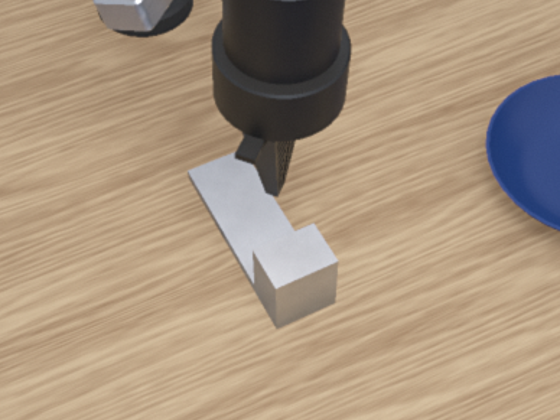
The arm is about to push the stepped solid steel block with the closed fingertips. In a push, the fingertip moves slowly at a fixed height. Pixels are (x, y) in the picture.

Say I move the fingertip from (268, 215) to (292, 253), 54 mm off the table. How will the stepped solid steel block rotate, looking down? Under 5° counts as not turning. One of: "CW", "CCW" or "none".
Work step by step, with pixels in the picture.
In the picture, it goes mostly down.
The center of mass is at (277, 254). Projected to the push's height, it's at (276, 229).
The push's line passes through the center of mass.
Pushing down, through the center of mass, slides it with almost no turn.
Answer: none
